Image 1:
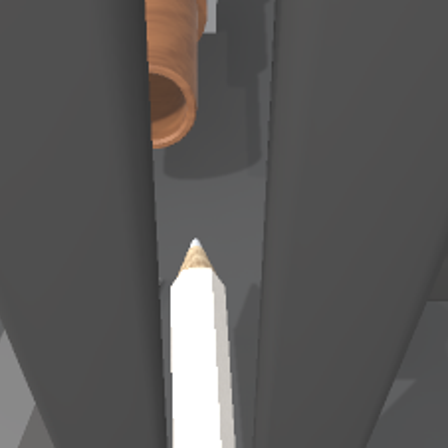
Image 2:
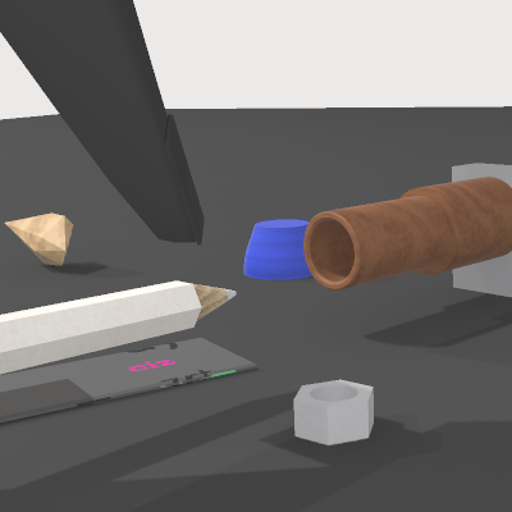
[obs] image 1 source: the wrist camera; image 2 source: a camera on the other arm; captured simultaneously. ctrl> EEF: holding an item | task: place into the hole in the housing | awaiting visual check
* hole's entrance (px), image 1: (149, 109)
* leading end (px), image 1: (195, 240)
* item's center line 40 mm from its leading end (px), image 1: (202, 408)
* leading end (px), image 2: (234, 293)
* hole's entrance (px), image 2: (329, 251)
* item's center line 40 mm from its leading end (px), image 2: (50, 333)
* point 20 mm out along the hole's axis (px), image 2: (263, 265)
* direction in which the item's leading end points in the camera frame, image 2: [0.64, -0.10, 0.76]
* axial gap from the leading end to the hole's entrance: 35.3 mm
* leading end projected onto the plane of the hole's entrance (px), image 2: (359, 264)
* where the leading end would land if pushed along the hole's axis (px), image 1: (196, 118)
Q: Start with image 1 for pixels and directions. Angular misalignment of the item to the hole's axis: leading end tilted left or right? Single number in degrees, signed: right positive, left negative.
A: -2.0
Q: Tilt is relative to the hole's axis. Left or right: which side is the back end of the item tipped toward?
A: Right
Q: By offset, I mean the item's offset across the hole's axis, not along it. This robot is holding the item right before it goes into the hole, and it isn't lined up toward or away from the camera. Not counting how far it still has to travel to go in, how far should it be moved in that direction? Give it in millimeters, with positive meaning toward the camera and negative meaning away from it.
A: +1.4 mm
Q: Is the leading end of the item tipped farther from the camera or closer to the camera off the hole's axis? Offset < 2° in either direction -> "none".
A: none
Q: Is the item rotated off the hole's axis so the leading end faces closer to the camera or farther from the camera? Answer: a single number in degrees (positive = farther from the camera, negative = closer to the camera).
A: 1.4
